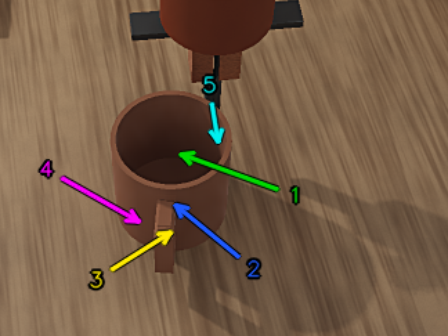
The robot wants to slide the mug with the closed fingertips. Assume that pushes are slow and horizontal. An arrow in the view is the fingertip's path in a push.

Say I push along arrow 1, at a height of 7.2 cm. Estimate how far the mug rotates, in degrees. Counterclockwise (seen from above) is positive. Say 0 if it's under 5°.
0
